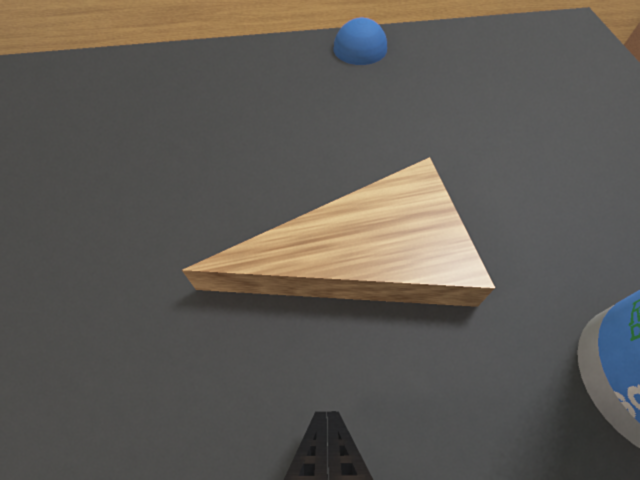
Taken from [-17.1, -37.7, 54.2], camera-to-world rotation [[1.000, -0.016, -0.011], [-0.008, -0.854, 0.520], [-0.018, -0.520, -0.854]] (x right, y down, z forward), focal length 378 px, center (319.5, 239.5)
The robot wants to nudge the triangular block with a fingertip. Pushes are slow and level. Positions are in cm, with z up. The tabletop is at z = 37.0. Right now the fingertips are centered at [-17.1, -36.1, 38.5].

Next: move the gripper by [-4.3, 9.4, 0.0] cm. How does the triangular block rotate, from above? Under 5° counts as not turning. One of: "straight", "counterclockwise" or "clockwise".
clockwise
